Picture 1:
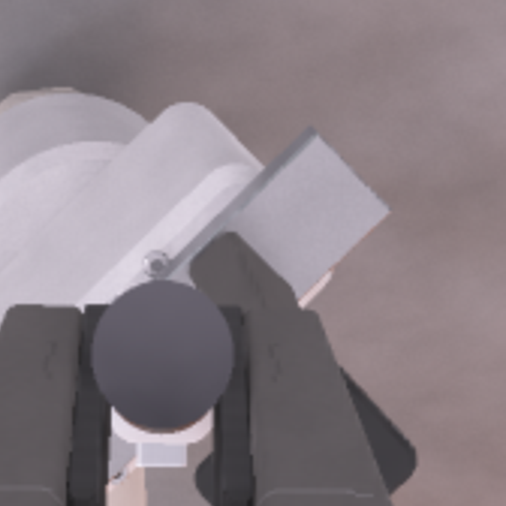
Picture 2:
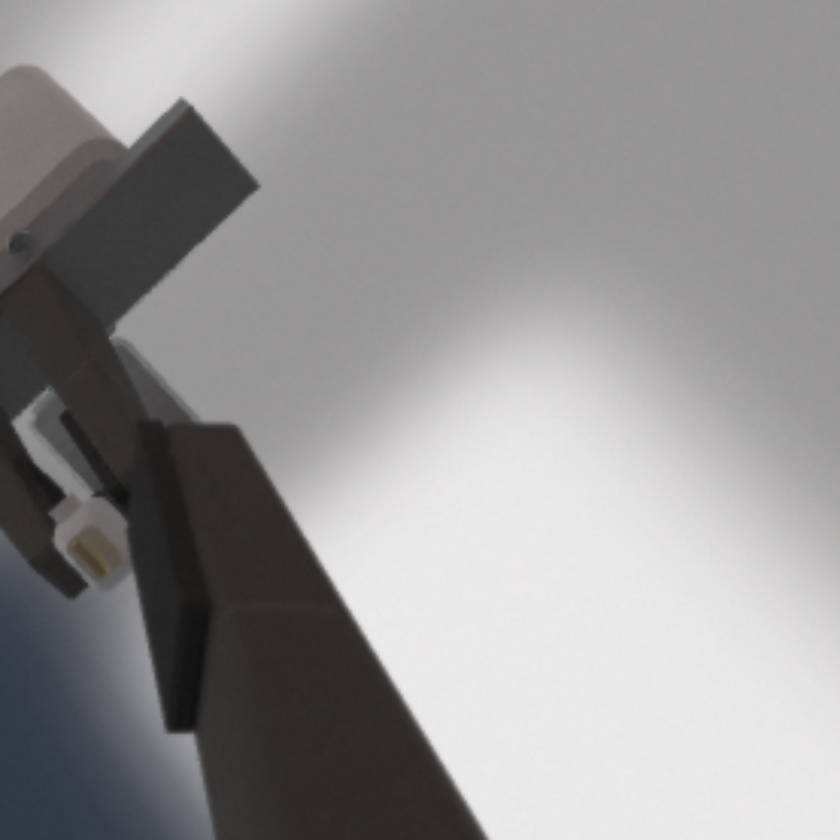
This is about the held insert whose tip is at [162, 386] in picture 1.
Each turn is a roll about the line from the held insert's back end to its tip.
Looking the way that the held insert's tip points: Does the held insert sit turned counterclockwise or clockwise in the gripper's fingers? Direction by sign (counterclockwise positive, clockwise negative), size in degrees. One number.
0
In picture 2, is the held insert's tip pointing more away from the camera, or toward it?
toward
